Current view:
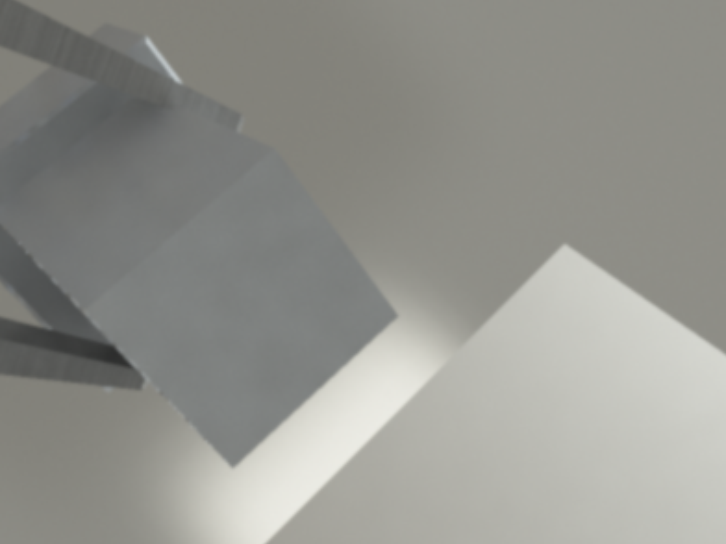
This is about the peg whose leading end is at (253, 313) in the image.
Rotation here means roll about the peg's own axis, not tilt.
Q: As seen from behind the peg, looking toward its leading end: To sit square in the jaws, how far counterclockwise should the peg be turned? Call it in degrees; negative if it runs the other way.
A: -31.2
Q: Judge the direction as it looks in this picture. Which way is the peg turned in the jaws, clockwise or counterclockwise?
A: clockwise
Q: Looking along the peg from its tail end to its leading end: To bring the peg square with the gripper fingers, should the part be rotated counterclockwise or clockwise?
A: clockwise
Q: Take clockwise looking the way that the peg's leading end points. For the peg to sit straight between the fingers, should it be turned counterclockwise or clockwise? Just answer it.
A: clockwise
